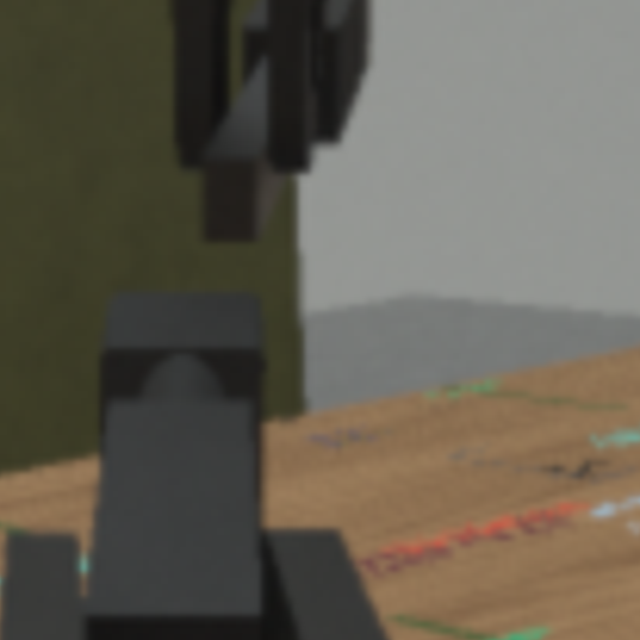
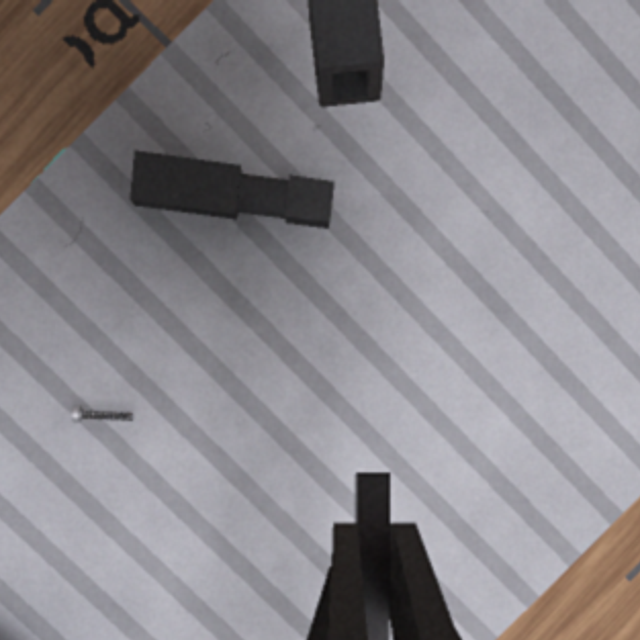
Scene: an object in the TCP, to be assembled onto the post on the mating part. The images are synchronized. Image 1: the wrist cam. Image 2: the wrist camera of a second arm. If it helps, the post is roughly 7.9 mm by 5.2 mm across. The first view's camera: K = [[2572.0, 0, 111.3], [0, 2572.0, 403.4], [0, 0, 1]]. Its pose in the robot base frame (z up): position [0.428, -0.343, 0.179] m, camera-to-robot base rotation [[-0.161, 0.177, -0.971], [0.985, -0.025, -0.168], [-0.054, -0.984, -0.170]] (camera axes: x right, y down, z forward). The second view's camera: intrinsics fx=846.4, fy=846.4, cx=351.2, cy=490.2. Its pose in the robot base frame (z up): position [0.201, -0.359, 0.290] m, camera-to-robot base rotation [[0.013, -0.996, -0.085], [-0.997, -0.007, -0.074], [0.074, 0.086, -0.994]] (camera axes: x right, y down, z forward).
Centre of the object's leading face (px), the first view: (184, 384)
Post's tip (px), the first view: (229, 199)
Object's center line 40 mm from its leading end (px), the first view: (177, 587)
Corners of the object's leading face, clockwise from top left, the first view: (108, 292), (261, 292), (259, 475), (110, 475)
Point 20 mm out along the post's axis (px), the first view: (203, 248)
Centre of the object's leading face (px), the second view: (350, 85)
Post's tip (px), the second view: (372, 473)
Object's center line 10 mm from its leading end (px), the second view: (343, 24)
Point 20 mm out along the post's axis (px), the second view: (372, 347)
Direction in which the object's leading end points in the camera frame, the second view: [0.11, 0.99, -0.02]
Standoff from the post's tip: 61.9 mm
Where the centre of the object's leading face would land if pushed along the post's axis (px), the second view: (348, 472)
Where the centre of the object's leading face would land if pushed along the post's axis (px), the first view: (270, 198)

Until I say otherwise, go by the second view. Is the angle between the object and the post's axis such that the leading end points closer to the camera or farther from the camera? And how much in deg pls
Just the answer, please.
0 degrees

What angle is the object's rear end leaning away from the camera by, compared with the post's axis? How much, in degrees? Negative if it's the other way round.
0

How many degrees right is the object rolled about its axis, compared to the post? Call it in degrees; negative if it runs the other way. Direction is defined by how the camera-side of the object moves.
-1

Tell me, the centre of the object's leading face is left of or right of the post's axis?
Left

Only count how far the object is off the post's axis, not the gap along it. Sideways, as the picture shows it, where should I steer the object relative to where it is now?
Further right

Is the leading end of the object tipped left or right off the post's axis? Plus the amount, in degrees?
Right, 7 degrees

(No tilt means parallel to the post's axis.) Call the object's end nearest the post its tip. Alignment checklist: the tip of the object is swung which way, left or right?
right

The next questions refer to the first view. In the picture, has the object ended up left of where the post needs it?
No
